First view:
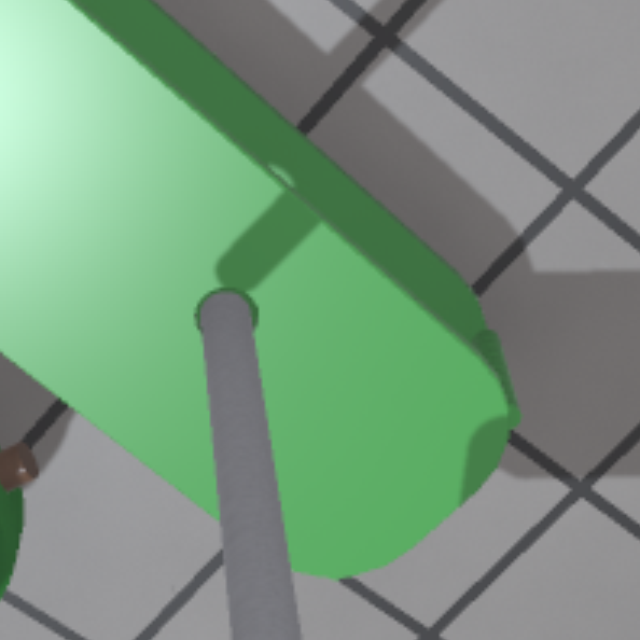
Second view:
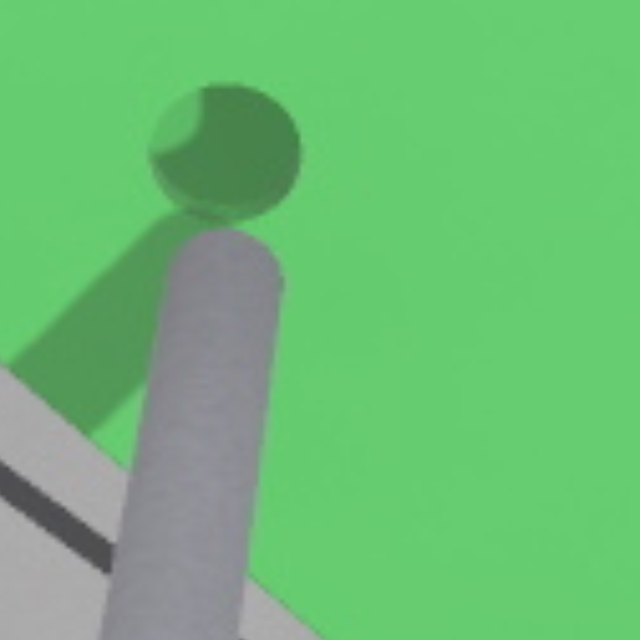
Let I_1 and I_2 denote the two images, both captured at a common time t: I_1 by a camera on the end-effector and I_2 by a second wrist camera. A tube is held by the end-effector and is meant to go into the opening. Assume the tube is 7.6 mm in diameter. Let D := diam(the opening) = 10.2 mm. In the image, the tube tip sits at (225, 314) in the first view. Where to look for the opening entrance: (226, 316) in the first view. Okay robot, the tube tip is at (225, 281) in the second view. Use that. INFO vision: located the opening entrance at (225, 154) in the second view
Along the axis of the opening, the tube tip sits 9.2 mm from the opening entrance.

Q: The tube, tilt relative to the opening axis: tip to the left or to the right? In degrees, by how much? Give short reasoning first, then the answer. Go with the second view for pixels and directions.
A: Tip at (225, 281)
30 mm back along its center line: (188, 512)
If it were straight, that would be at (225, 512)
The difference has a component of 37.0 px to the left
At about 17.15 px/mm, that's 37.0 / 17.15 = 2.2 mm
Its tail end leans asin(2.2 / 30) = 4° that way, so its tip points to the right
Answer: 4 degrees right
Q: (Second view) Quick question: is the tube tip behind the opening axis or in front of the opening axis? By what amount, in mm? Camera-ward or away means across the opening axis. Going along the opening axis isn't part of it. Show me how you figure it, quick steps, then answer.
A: The second view: tip at (225, 281), opening at (225, 154)
The first view: tip at (225, 314), opening at (226, 316)
Let g be the gap along the axis, d the offset away from the second view's camera, and s the offset to the right in the second view
s ≈ -0.1 mm
In the second view it looks 8.2 mm out along the axis: 0.42 g + 0.91 d = 8.2
In the first view it looks -0.3 mm out along the axis: 0.45 g - 0.89 d + 0.06 s = -0.3
Solving: g = 9.0 mm, d = 4.9 mm
Answer: 4.9 mm behind
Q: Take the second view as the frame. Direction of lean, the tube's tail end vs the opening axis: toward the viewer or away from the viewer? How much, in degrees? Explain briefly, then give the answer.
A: Tip at (225, 281)
30 mm back along its center line: (188, 512)
If it were straight, that would be at (225, 512)
The difference has a component of 0.8 px away from the viewer
At about 15.07 px/mm, that's 0.8 / 15.07 = 0.1 mm
Its tail end leans asin(0.1 / 30) = 0° that way
Answer: 0 degrees
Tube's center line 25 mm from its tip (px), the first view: (235, 394)
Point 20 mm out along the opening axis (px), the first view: (224, 377)
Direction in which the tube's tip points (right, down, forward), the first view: [-0.11, -0.41, 0.90]
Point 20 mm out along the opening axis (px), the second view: (226, 289)
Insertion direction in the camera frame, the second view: [0.01, -0.42, 0.91]
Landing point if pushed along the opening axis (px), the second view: (225, 220)
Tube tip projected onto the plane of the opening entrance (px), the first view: (226, 288)
